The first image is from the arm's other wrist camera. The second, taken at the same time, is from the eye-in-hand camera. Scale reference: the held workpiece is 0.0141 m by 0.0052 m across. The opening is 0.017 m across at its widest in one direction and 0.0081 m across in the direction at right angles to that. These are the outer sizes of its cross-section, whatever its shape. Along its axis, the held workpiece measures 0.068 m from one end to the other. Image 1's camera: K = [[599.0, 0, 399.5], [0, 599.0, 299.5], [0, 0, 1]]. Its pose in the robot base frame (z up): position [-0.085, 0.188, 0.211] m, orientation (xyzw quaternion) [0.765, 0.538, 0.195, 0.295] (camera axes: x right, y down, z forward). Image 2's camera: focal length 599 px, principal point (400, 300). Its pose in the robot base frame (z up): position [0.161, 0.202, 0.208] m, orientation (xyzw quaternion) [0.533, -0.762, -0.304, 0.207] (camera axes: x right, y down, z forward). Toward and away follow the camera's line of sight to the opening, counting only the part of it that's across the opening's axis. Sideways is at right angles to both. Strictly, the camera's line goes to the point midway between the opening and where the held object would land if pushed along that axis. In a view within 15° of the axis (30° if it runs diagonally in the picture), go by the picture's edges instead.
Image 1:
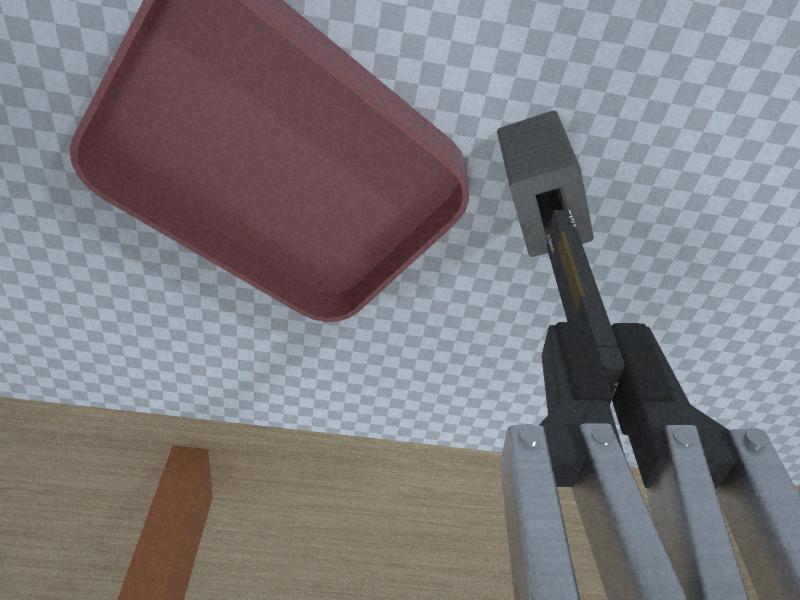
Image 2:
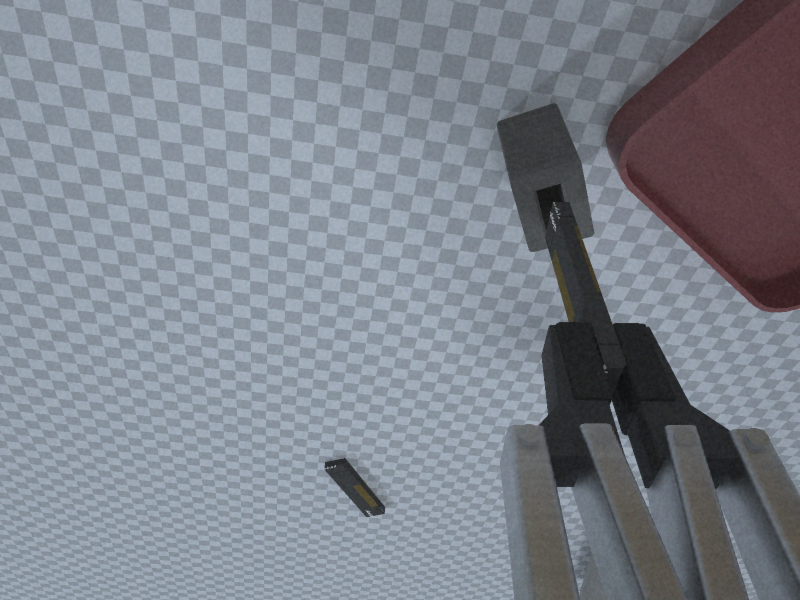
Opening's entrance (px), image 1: (553, 213)
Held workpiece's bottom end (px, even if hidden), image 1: (557, 227)
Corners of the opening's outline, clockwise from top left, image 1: (535, 196), (560, 189), (569, 230), (545, 236)
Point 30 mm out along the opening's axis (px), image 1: (570, 269)
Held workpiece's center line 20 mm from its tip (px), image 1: (569, 264)
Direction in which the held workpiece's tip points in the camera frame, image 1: [0.02, -0.66, 0.75]
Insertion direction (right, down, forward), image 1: [0.02, -0.66, 0.75]
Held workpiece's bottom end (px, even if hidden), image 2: (556, 218)
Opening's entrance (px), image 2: (553, 209)
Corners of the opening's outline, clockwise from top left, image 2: (536, 192), (561, 185), (570, 225), (546, 231)
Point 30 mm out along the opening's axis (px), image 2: (571, 267)
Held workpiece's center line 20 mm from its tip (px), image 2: (568, 258)
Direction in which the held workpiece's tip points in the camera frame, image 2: [0.01, -0.69, 0.73]
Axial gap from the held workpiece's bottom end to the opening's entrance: 7 mm
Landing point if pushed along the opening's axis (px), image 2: (552, 207)
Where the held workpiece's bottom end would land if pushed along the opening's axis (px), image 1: (554, 215)
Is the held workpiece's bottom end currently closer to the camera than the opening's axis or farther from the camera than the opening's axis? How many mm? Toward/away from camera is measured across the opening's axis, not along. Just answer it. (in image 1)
1 mm farther
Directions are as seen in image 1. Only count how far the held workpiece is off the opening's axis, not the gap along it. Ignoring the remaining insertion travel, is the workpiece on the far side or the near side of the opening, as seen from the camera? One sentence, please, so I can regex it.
It is on the far side.
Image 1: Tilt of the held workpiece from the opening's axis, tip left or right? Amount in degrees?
0°
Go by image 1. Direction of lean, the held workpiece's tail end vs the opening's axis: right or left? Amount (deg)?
0°
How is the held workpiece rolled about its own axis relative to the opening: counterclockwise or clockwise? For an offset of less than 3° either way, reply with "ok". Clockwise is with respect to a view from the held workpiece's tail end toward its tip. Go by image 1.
Clockwise
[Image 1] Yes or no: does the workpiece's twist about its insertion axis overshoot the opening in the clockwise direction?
Yes
